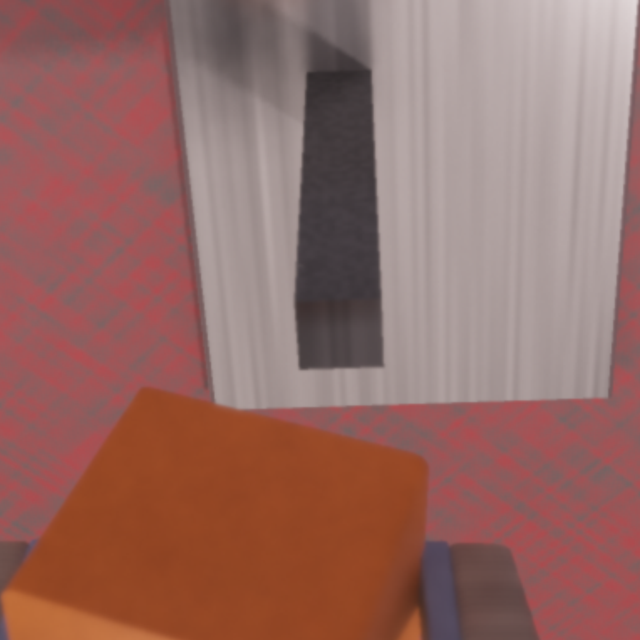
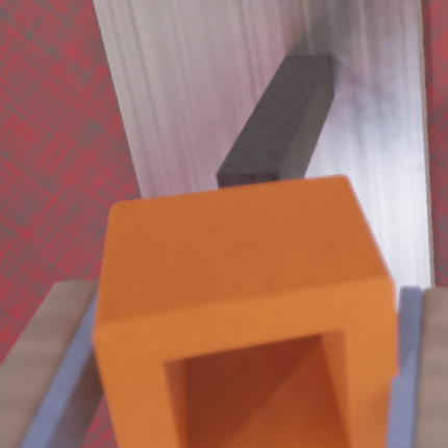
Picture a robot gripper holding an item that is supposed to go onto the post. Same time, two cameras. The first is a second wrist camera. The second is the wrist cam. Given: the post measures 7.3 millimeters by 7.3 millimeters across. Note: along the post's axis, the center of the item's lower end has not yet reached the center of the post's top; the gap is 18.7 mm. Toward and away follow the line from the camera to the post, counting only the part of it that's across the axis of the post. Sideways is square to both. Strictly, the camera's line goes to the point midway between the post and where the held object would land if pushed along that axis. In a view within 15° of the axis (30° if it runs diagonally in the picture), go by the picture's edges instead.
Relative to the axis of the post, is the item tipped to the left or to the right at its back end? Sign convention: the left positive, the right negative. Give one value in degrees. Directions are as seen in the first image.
+18
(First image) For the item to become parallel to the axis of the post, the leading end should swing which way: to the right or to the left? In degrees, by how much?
left, 18 degrees
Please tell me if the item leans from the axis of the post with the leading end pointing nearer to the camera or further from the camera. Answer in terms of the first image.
nearer
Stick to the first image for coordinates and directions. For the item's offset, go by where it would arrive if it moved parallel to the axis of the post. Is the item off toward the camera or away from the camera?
away from the camera
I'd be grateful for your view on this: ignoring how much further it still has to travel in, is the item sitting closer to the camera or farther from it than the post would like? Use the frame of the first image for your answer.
farther
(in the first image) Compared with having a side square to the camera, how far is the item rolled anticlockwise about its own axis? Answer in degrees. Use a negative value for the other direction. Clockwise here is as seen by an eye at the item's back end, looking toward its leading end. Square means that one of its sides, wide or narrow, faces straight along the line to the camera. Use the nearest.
+18
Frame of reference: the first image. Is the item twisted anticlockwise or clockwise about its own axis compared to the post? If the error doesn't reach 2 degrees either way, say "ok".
clockwise
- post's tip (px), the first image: (339, 335)
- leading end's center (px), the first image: (282, 525)
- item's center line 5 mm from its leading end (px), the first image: (256, 580)
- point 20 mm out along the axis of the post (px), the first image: (339, 521)
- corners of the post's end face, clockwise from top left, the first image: (293, 301), (382, 299), (384, 367), (298, 370)
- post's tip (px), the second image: (251, 200)
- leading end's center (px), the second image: (245, 282)
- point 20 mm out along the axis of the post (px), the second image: (201, 305)
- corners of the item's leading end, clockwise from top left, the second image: (107, 201), (349, 171), (358, 348), (146, 389)
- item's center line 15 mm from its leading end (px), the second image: (260, 385)
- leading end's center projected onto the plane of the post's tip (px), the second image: (284, 187)
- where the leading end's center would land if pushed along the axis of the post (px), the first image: (291, 352)
